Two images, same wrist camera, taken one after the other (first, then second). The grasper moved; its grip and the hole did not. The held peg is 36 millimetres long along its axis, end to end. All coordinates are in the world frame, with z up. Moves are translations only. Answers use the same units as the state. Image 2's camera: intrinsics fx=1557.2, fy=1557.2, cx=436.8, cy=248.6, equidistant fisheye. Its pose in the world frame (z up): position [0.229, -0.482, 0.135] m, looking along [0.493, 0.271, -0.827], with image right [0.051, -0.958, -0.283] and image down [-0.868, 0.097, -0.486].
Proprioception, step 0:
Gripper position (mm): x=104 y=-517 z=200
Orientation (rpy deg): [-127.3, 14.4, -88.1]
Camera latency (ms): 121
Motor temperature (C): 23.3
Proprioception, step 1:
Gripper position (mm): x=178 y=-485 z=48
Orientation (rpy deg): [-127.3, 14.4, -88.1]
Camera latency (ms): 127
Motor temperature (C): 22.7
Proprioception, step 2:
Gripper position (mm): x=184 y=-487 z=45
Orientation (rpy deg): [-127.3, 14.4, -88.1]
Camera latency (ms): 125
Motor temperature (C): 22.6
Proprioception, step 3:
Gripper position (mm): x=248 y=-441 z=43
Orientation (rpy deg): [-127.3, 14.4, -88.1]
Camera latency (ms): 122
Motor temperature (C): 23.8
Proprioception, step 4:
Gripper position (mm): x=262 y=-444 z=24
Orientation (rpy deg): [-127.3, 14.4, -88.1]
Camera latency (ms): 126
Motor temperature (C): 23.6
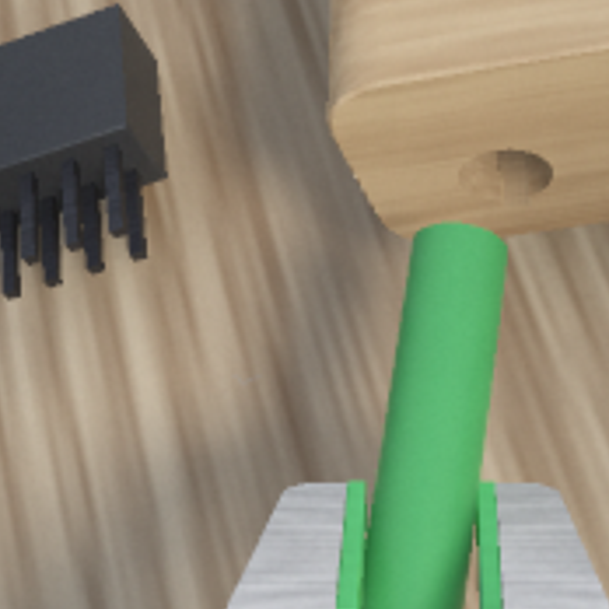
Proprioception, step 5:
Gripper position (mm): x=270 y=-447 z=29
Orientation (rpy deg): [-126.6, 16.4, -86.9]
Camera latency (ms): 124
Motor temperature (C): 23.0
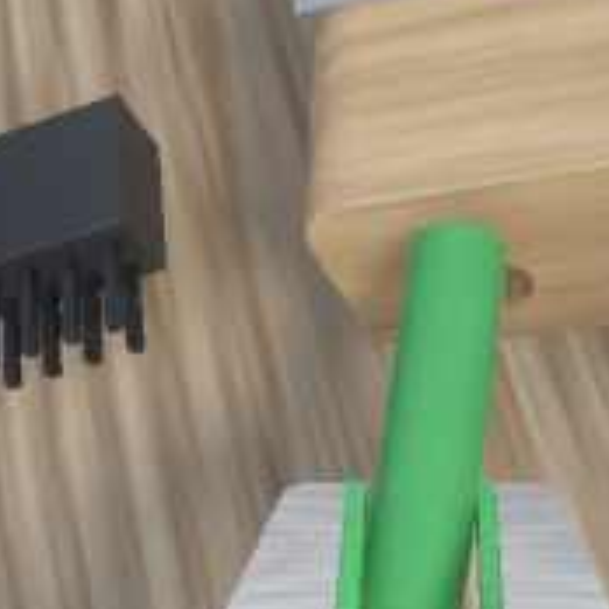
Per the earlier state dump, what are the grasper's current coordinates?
x=270 y=-447 z=29
